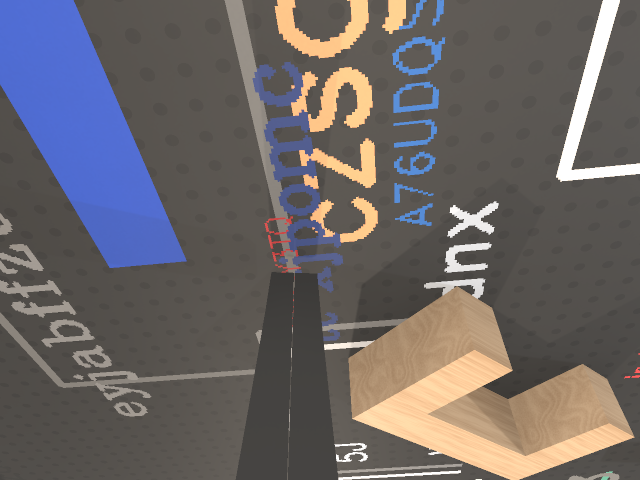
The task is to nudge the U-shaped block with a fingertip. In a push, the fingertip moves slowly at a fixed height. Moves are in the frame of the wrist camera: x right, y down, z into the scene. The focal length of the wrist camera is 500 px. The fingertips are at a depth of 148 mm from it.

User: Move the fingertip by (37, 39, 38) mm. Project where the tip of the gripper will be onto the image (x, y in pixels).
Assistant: (398, 383)

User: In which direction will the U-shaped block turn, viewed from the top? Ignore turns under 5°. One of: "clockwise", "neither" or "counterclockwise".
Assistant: counterclockwise

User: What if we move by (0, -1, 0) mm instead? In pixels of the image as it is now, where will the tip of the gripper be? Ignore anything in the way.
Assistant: (293, 283)

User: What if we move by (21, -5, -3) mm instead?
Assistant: (366, 272)

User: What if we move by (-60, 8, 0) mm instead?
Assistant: (91, 317)

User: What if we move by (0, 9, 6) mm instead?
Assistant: (294, 315)
